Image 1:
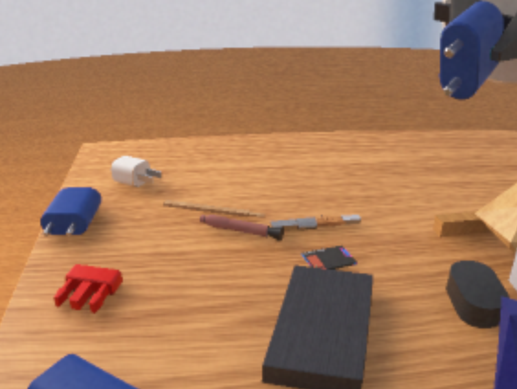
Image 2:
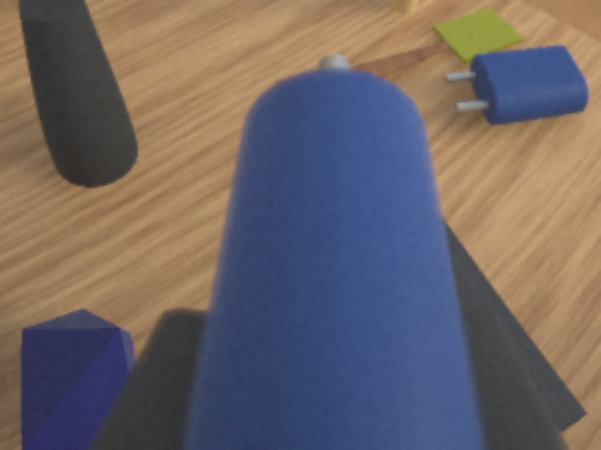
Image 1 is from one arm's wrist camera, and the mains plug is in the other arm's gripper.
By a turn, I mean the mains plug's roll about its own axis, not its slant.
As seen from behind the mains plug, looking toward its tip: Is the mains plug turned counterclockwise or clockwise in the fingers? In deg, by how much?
clockwise, 2°
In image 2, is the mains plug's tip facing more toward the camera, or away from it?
away
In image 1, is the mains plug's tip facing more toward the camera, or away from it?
toward
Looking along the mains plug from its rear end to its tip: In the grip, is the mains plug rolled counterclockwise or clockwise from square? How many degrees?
clockwise, 2°
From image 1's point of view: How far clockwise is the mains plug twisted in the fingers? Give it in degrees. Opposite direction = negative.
-2
